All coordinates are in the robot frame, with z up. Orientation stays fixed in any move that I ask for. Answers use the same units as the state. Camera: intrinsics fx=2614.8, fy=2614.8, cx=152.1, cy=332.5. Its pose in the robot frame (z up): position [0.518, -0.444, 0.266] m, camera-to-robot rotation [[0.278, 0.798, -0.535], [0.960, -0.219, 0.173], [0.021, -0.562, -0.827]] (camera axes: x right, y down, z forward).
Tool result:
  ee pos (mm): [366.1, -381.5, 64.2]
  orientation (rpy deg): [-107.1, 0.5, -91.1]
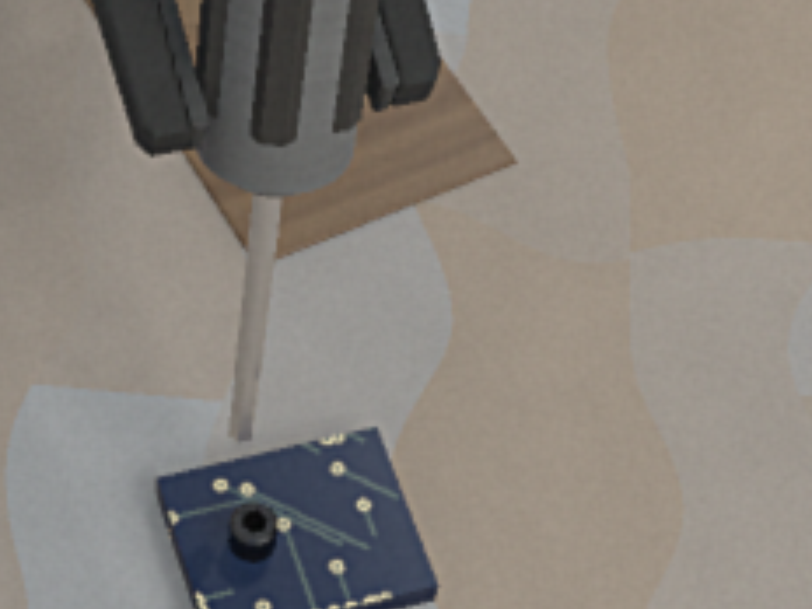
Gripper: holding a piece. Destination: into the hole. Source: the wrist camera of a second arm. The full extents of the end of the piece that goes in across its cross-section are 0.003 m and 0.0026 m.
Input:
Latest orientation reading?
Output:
[-107.1, 0.5, -91.1]
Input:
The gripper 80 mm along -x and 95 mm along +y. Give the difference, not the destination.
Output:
[-80.0, 95.0, 0.0]
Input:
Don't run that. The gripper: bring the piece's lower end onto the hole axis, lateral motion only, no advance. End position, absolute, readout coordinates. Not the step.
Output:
[373.5, -381.8, 64.2]
